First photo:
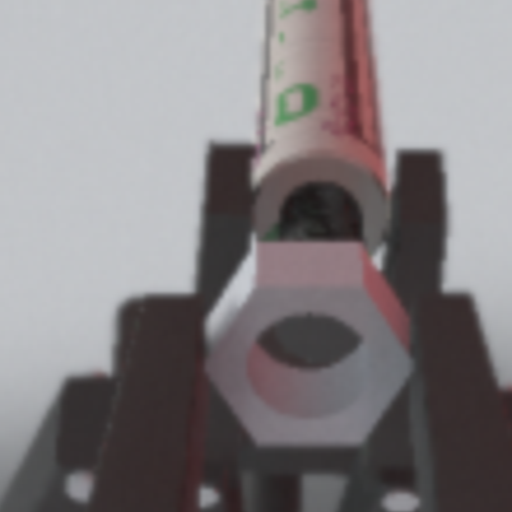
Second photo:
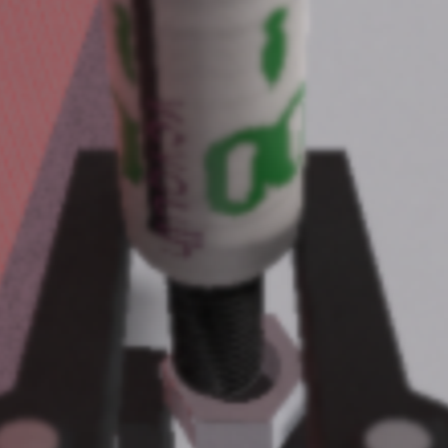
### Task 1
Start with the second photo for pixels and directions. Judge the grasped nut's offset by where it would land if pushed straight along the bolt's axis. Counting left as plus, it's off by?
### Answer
-2 mm
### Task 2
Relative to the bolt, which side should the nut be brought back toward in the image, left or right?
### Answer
Left
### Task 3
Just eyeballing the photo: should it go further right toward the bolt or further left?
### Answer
It should go further left.
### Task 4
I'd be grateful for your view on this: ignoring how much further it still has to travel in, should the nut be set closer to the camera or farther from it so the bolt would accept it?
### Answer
closer
